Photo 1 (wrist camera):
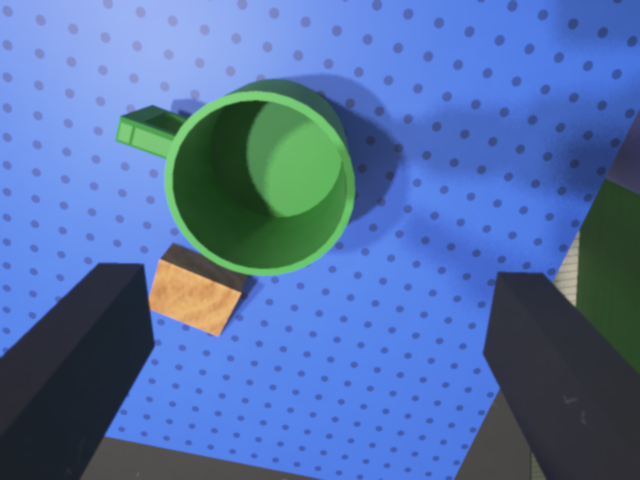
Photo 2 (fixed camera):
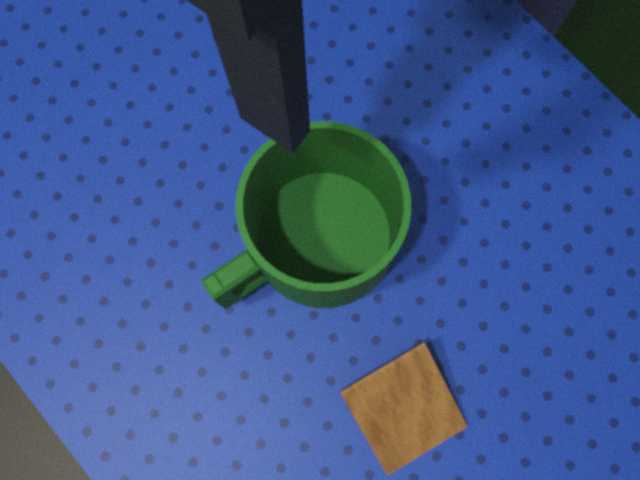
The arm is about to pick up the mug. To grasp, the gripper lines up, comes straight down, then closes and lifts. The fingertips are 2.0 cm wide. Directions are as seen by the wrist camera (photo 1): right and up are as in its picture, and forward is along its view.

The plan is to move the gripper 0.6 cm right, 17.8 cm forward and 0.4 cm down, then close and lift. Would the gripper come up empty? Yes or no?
Yes

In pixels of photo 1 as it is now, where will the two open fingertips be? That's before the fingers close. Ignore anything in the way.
(269, 270) and (391, 273)

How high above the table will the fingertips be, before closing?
2.9 cm
